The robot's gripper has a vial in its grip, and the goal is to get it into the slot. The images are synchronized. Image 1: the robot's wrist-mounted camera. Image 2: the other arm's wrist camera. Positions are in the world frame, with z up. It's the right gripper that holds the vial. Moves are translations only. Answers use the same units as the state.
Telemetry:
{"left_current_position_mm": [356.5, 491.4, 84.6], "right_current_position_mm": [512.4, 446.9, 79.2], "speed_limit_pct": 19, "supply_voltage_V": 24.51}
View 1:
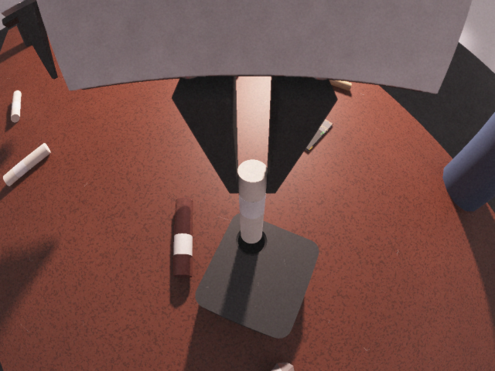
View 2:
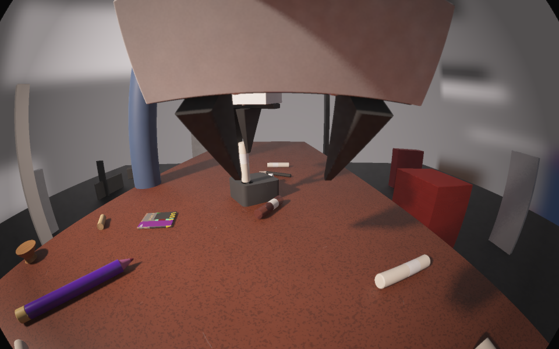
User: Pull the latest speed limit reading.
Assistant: 19%

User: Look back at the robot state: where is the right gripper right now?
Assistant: [512.4, 446.9, 79.2]
